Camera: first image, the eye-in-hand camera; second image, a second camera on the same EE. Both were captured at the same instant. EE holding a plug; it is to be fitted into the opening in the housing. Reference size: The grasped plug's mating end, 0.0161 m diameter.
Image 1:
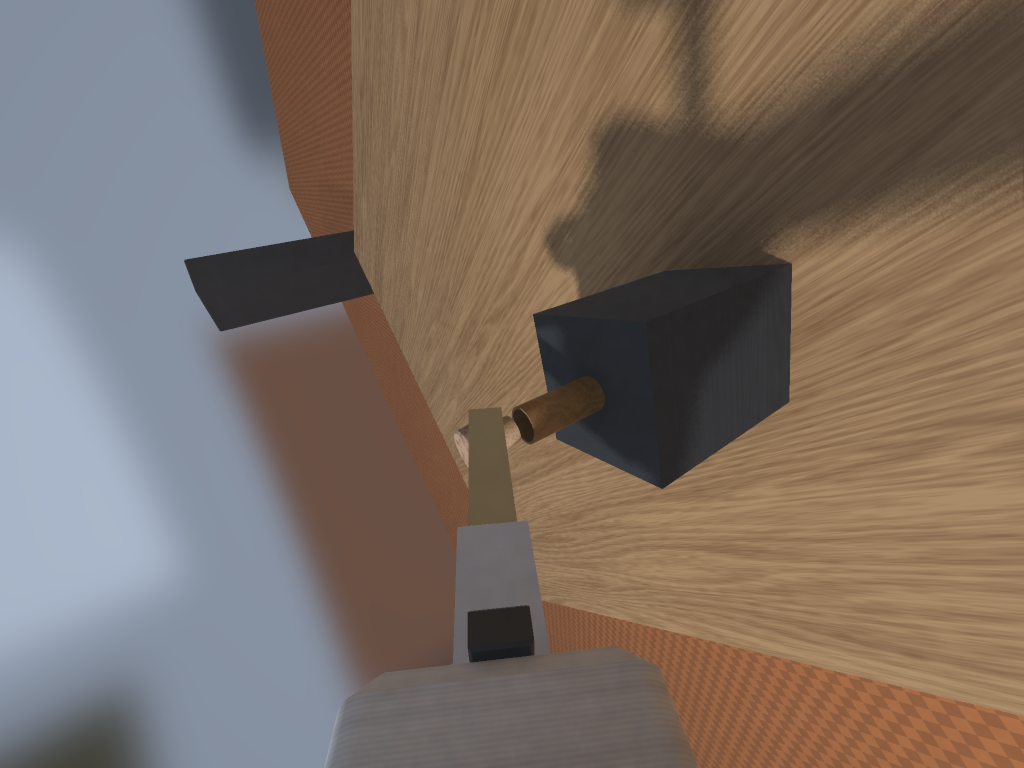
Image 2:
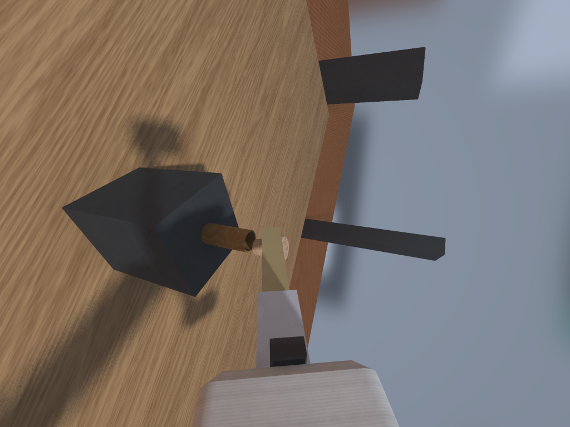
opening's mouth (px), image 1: (523, 425)
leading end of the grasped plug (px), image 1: (512, 428)
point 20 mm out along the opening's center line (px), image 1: (487, 442)
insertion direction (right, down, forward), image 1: [0.83, -0.34, 0.45]
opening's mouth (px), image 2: (249, 241)
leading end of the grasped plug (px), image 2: (256, 246)
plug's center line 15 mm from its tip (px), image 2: (272, 248)
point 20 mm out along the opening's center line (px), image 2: (271, 245)
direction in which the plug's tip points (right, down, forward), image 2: [-0.92, -0.03, 0.40]
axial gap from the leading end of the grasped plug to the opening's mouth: 7 mm
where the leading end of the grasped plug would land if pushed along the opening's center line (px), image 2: (249, 245)
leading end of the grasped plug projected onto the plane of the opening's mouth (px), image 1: (524, 422)
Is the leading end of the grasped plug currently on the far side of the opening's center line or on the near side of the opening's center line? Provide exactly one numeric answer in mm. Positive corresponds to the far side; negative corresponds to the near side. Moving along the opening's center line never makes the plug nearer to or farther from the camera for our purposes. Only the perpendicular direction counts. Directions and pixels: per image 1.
-3
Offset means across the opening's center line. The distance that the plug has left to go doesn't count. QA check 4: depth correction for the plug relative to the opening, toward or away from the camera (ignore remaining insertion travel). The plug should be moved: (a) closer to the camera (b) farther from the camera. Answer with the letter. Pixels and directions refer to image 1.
b
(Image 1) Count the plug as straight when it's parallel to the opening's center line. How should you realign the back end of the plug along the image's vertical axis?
Tilt it up
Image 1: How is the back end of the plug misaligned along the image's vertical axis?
Tilted down
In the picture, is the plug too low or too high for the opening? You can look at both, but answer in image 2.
It's too low in the picture.
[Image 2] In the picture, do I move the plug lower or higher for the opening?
Move it higher in the picture.
